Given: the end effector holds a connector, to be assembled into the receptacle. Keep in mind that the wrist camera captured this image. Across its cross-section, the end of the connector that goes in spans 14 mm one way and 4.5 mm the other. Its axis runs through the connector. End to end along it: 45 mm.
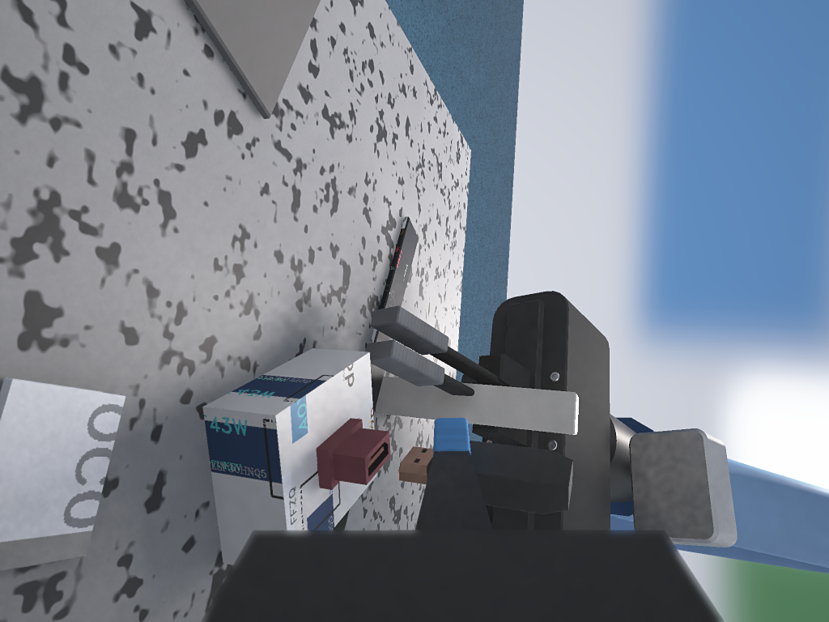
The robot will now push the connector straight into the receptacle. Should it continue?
Yes. It's lined up and straight, so push it straight in.
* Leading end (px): (407, 461)
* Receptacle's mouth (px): (378, 457)
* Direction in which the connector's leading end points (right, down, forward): [-0.94, -0.04, 0.34]
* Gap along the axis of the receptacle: 8.9 mm
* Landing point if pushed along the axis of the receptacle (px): (378, 457)
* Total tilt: 0 degrees
